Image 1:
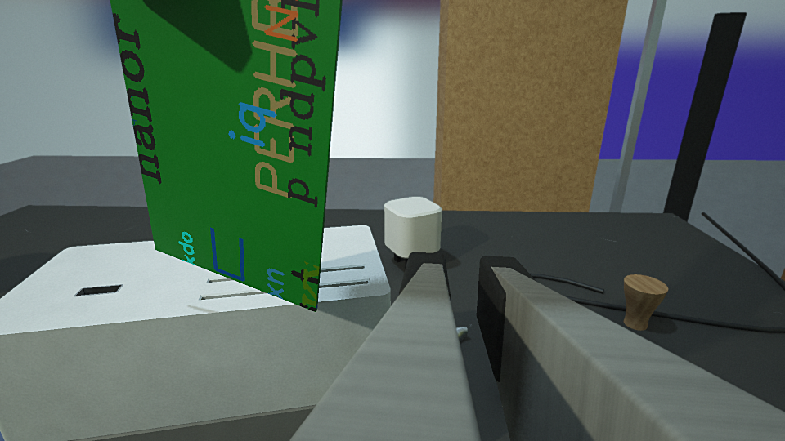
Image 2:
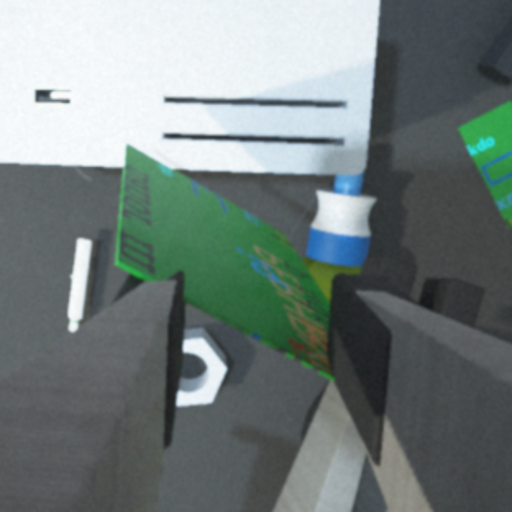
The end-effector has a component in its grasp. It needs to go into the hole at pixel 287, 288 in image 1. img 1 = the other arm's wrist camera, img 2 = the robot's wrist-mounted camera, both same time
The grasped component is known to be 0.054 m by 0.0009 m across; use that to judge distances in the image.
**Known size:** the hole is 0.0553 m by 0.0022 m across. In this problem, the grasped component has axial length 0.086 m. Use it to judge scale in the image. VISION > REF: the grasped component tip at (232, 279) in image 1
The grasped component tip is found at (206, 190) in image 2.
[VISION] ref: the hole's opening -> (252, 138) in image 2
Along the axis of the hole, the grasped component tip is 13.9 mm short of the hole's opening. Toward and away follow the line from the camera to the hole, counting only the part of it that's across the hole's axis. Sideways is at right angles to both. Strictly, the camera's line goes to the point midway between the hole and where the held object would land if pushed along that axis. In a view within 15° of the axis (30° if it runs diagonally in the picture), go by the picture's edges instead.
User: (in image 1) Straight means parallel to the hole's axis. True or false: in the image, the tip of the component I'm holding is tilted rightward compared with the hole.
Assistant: False

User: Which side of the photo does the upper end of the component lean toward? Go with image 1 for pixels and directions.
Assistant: The right.

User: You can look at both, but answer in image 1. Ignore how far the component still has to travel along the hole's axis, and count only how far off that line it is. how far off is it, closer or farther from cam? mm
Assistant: closer, 12.7 mm

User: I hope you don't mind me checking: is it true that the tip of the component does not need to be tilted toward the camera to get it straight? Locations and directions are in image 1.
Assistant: No

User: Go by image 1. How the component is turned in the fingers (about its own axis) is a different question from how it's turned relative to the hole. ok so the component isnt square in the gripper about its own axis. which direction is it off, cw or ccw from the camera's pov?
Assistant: cw

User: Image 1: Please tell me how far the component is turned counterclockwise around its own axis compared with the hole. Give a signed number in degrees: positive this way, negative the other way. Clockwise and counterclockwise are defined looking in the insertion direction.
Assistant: -29

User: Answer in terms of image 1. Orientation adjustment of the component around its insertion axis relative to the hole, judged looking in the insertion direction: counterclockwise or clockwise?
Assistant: counterclockwise
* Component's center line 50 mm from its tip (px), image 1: (221, 107)
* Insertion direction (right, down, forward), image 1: [0.00, 0.93, 0.37]
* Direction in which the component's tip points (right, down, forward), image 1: [-0.15, 0.84, 0.52]
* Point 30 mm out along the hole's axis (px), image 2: (260, 139)
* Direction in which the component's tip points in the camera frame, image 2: [-0.02, -0.32, 0.95]
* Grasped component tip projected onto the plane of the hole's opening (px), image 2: (207, 186)
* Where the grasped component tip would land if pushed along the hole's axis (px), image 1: (239, 319)
